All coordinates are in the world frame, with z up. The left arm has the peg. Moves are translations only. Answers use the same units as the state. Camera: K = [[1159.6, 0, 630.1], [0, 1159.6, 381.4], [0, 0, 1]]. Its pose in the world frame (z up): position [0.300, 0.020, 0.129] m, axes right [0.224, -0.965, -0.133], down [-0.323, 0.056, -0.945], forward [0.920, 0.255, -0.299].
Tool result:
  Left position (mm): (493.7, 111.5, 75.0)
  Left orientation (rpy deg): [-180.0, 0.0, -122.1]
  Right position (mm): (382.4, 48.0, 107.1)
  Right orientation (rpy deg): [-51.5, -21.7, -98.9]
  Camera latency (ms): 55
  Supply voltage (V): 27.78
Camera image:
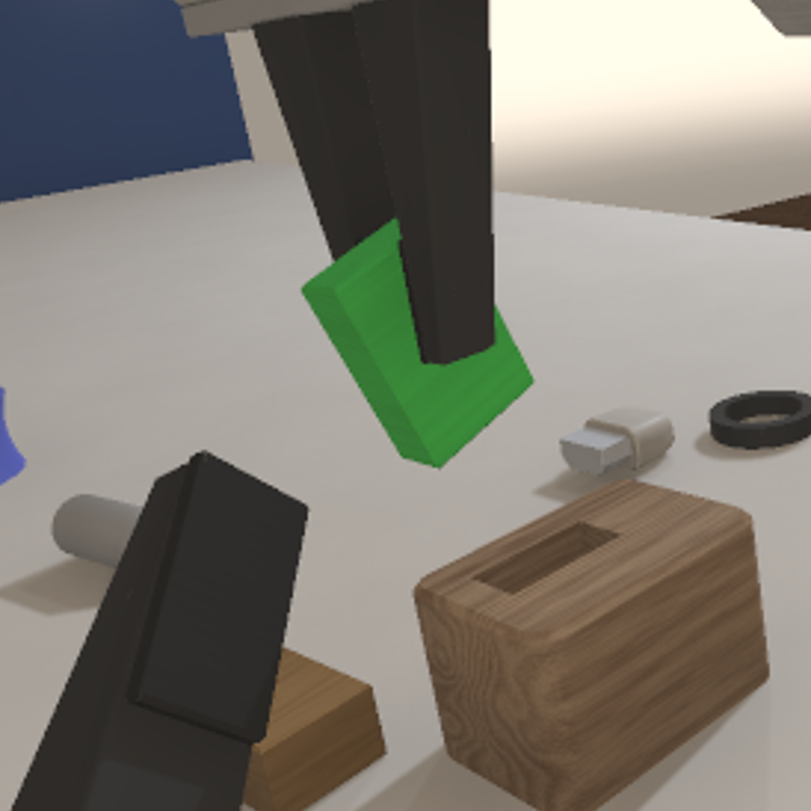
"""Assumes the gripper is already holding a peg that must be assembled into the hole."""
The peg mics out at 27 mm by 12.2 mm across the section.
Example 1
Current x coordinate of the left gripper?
493.7
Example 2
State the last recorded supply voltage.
27.78 V
